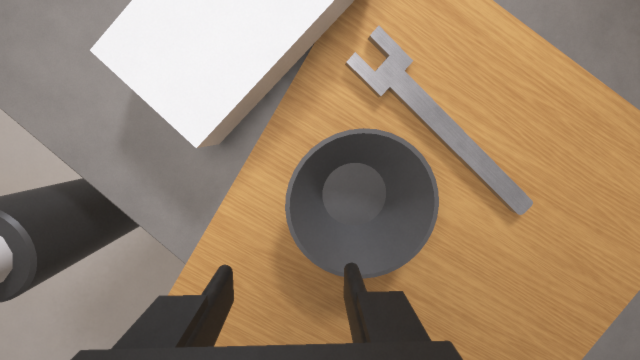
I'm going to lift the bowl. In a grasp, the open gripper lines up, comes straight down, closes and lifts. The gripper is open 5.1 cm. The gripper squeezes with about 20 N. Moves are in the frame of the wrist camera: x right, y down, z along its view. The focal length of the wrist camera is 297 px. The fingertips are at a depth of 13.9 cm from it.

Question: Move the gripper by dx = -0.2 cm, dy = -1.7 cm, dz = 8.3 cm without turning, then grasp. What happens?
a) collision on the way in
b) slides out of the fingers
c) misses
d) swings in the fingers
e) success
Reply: c

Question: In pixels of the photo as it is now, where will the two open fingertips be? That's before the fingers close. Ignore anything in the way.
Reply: (263, 222) and (331, 221)
